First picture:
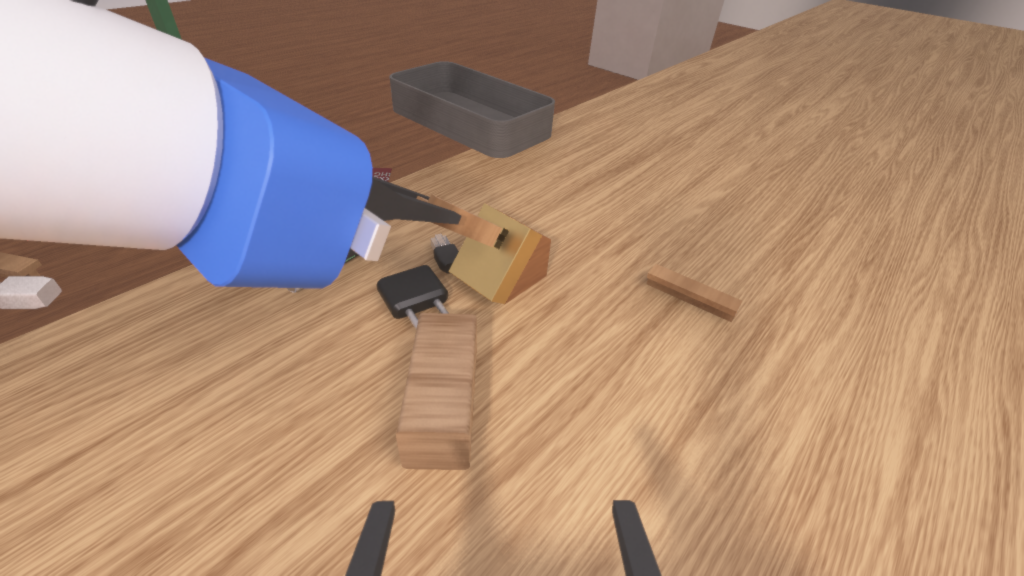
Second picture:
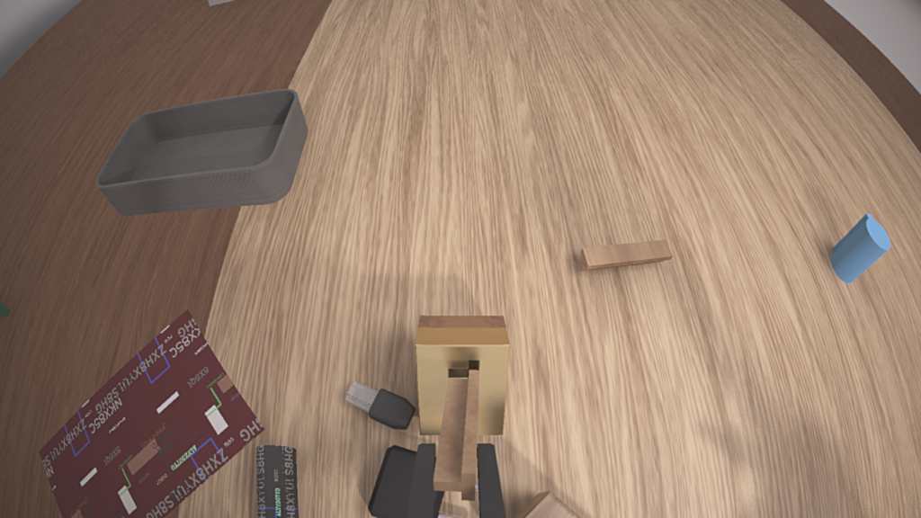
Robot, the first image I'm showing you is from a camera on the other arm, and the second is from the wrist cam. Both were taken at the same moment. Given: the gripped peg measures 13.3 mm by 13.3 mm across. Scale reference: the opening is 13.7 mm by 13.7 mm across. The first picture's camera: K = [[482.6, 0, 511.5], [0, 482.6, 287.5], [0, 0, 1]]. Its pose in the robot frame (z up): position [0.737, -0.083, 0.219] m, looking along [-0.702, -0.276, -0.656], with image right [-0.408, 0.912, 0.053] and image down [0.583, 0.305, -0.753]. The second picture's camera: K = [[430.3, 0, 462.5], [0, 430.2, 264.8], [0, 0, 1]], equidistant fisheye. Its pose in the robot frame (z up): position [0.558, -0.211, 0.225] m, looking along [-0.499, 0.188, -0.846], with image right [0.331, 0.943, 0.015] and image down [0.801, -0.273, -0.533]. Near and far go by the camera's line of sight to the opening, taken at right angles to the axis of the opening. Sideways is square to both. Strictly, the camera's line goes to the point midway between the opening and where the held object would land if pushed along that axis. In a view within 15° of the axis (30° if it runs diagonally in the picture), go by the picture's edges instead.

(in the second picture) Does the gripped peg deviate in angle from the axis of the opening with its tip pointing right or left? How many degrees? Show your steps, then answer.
Tip at [463, 382]
50 mm back along its center line: [456, 463]
If it were straight, that would be at [466, 463]
The difference has a component of 9.7 px left
At about 2.98 px/mm, that's 9.7 / 2.98 = 3.3 mm
Its rear end leans asin(3.3 / 50) = 4° that way, so its tip points right
=> 4 deg right
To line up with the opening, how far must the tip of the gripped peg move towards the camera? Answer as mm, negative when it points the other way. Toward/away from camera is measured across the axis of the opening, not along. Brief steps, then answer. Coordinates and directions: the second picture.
The second picture: tip at [463, 382], opening at [463, 373]
The first picture: tip at [490, 233], opening at [496, 235]
Let g be the gap along the axis, d the offset away from the second picture's camera, and s the offset to the right in the second picture
s ≈ 0.1 mm
In the second picture it looks 4.0 mm out along the axis: 0.54 g + 0.84 d = 4.0
In the first picture it looks 0.1 mm across the axis (down is positive): 1.0 d + 0.08 s = 0.1
Solving: g = 7.3 mm, d = 0.1 mm
=> 0.1
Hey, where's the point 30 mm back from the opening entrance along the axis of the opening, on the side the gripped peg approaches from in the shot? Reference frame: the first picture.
[469, 224]
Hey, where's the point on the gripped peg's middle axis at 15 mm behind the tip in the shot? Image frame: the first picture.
[475, 227]
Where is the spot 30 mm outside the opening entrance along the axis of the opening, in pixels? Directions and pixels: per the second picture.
[464, 414]
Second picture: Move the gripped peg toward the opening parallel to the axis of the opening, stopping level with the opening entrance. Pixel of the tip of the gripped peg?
[463, 373]
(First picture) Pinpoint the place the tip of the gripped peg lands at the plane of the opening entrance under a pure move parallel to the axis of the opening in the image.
[496, 236]
